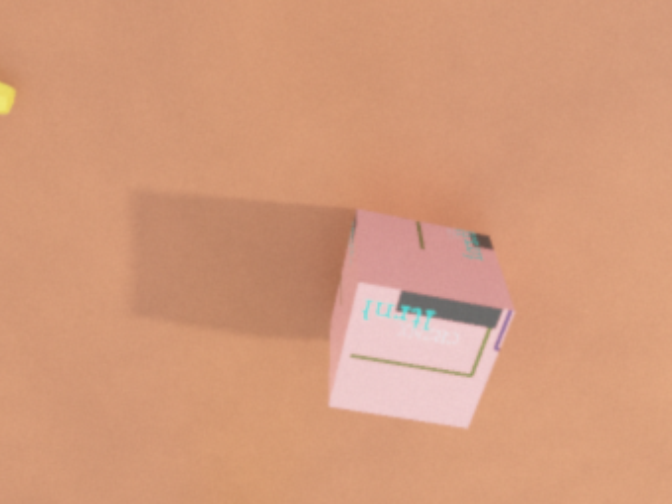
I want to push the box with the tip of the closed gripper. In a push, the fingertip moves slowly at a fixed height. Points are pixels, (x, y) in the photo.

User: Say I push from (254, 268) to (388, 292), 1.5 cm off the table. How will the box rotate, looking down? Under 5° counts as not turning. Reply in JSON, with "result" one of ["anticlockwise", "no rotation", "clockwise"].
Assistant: {"result": "no rotation"}
